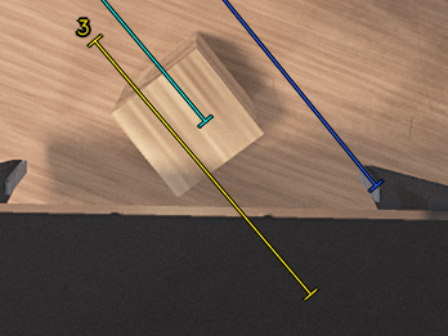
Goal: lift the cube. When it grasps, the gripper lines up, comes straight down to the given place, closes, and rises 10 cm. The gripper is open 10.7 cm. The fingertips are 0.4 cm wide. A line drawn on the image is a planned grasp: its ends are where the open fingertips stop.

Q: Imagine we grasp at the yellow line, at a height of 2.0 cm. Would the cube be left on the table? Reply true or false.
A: false
